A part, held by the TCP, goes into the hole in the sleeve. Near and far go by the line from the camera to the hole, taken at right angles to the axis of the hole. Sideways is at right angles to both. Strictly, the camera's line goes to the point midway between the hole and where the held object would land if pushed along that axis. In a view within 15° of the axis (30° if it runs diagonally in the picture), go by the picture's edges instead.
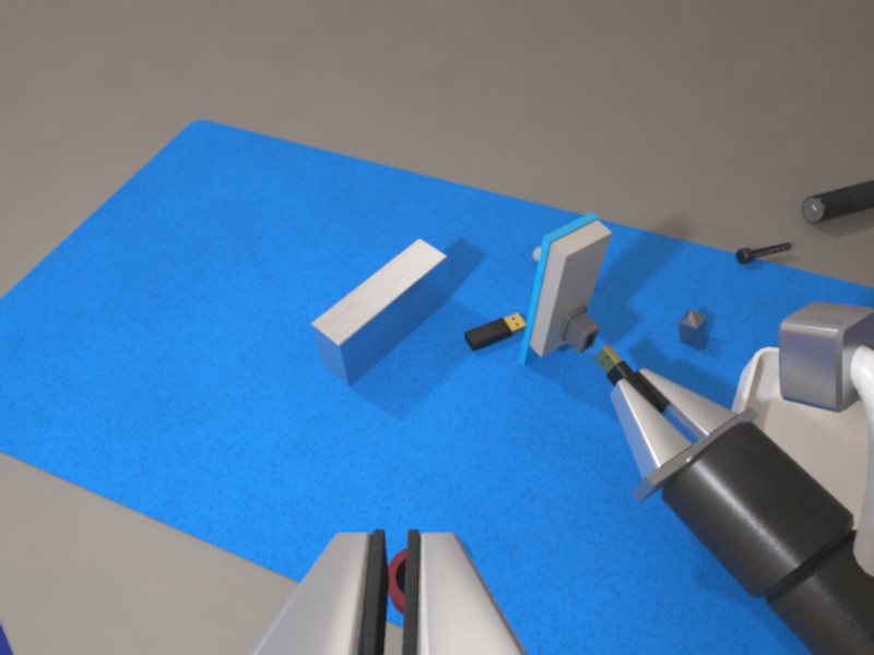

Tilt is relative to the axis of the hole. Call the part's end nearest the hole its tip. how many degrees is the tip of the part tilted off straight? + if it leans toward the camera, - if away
+5°
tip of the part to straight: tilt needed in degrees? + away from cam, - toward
+5°
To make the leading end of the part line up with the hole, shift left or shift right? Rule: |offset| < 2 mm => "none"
none
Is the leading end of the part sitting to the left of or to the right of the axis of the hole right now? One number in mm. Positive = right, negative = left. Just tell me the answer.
+0.3
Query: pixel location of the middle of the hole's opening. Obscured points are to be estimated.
[590, 340]
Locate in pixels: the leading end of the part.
[601, 351]
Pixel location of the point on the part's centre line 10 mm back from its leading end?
[612, 365]
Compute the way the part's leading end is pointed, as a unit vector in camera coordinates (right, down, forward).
[-0.51, -0.76, 0.40]
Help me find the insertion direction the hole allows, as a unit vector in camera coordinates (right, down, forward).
[-0.55, -0.67, 0.50]
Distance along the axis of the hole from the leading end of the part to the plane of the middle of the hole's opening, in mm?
8.4 mm
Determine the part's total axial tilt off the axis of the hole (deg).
8 degrees
